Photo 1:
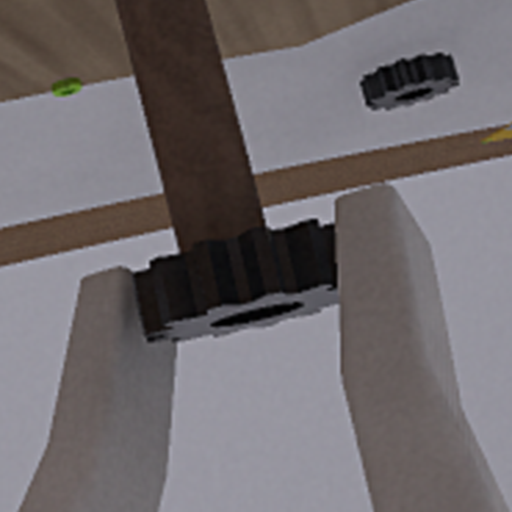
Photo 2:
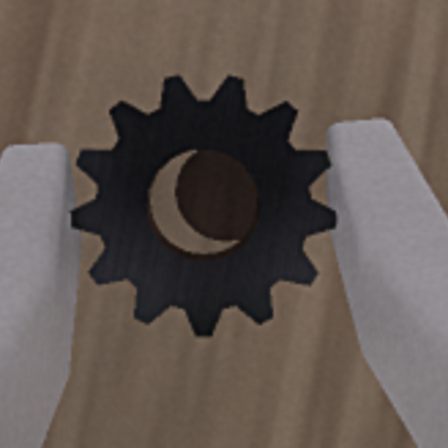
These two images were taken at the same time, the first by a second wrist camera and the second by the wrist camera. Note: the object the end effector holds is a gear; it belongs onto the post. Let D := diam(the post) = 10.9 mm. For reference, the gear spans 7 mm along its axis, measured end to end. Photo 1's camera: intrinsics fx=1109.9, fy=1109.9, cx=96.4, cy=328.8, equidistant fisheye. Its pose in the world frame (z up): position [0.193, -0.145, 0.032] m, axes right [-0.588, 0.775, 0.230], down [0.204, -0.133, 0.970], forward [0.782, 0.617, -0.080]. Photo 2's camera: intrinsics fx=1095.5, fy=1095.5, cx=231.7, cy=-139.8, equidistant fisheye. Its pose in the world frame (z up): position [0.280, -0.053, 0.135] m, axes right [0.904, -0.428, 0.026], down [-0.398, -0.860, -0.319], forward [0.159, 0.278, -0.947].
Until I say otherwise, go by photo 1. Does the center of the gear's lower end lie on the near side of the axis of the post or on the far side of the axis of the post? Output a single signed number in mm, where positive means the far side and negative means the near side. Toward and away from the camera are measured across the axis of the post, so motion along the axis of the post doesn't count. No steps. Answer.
-2
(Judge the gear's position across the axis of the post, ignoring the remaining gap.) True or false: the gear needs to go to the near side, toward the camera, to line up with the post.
False
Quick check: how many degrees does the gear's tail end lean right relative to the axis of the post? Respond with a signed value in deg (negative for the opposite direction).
-1.1
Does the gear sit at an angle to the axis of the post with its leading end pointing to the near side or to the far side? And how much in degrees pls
Far side, 4.2 degrees
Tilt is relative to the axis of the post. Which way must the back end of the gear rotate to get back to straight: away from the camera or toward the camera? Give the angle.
Away from the camera, 4.2°
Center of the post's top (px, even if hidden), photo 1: (225, 250)
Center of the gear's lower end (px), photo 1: (243, 254)
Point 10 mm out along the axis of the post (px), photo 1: (246, 332)
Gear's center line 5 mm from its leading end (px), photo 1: (252, 295)
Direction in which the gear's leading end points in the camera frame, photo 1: [-0.20, -0.97, 0.15]
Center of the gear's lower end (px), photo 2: (203, 201)
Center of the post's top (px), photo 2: (225, 191)
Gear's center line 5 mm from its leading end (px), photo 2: (203, 204)
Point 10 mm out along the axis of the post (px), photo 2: (228, 189)
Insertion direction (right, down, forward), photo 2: [-0.03, 0.32, 0.95]
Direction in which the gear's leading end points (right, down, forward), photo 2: [-0.02, 0.25, 0.97]
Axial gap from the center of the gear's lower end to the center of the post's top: 1 mm
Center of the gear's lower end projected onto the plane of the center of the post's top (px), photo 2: (203, 201)
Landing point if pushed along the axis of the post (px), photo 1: (240, 244)
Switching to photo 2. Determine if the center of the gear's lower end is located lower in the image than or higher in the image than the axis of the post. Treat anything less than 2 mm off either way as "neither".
neither
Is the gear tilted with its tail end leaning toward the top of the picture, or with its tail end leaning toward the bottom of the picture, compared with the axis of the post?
Down
